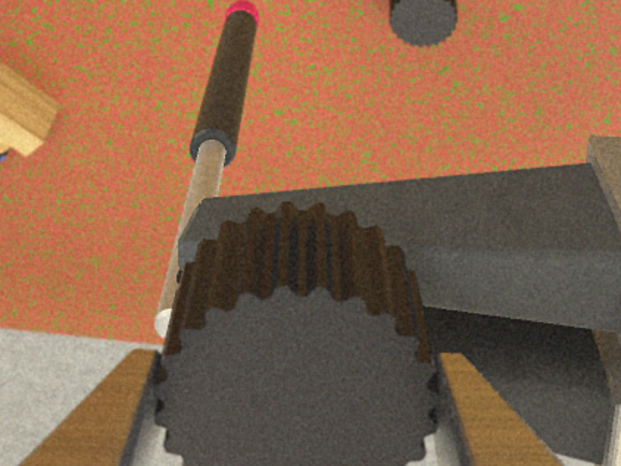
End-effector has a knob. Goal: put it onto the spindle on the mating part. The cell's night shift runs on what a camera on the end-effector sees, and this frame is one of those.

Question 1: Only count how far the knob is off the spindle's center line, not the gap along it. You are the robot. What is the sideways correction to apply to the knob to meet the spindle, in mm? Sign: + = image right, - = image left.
-18 mm
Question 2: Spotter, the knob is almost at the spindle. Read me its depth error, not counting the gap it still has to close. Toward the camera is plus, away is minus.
+11 mm
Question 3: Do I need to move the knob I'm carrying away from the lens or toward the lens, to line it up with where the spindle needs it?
I need to move it away from the lens.
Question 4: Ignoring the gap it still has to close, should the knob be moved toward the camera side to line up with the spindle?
No
